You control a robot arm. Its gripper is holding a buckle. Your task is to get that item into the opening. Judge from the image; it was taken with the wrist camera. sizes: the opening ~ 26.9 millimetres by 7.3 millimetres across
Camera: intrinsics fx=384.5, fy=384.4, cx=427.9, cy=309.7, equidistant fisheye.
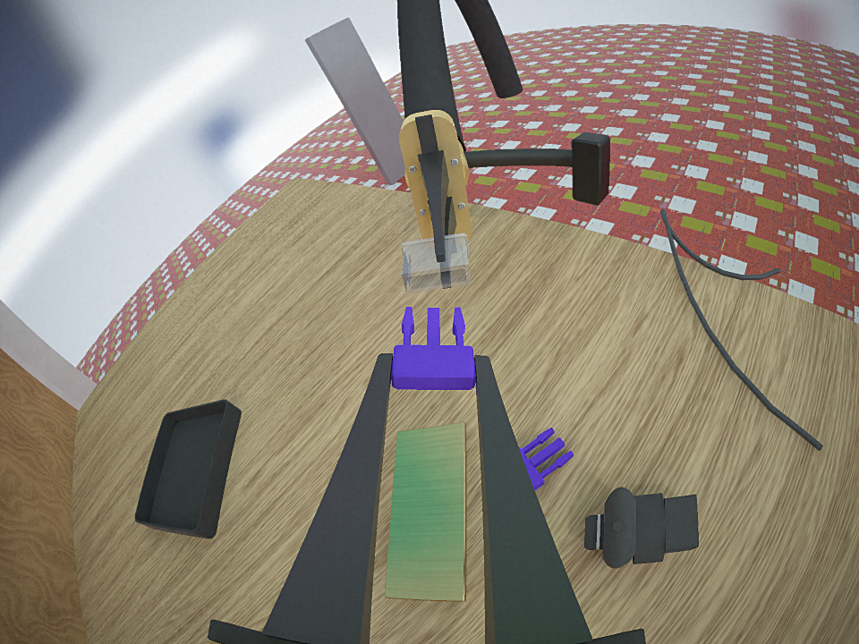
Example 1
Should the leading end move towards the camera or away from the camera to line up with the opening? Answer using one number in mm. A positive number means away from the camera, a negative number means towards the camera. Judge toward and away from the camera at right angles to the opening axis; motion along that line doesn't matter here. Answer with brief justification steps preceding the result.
Leading end at (433, 312), opening at (437, 279)
Gap along the axis ≈ 21.7 mm
Pushed straight in, it lands at (432, 281)
Its miss has a component of 2.2 px away from the camera
Scale that way ≈ 1.73 px/mm
Offset = 2.2 / 1.73 = 1.3 mm
Answer: -1.3
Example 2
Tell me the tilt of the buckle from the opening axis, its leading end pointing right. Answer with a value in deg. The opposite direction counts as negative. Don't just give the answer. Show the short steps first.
Leading end at (433, 312)
30 mm back along its center line: (433, 364)
If it were straight, that would be at (434, 366)
The difference has a component of 0.9 px left
At about 2.75 px/mm, that's 0.9 / 2.75 = 0.3 mm
Its rear end leans asin(0.3 / 30) = 1° that way, so its leading end points right
Answer: 1
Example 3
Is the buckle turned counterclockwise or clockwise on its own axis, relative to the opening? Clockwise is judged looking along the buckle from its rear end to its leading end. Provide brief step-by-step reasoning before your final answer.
Across its leading end, its midline runs from (406, 311) to (460, 312)
Matched to the opening, that would run from (406, 316) to (460, 308)
So it's rolled about 11° clockwise
Answer: clockwise
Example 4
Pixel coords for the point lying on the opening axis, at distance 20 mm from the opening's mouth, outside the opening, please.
(438, 307)
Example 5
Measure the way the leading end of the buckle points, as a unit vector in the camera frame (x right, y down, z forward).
[0.01, -0.63, 0.78]
